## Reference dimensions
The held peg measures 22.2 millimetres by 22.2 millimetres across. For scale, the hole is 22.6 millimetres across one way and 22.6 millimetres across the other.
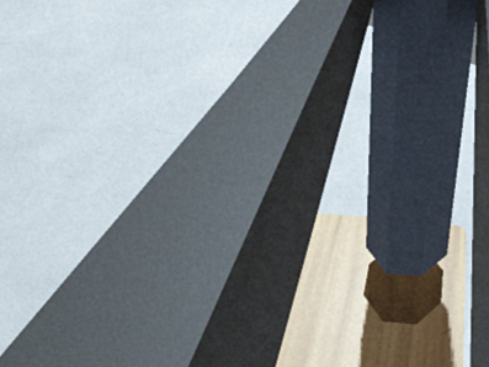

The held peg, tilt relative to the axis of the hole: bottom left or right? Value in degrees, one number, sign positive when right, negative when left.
0
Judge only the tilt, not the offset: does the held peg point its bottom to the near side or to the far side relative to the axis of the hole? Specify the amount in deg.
0°
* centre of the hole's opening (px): [404, 282]
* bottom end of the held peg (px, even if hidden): [408, 237]
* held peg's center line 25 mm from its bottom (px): [413, 173]
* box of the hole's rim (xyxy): [364, 245, 443, 324]
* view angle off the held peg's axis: 36°
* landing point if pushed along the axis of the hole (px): [404, 282]
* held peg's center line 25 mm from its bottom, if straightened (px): [413, 173]
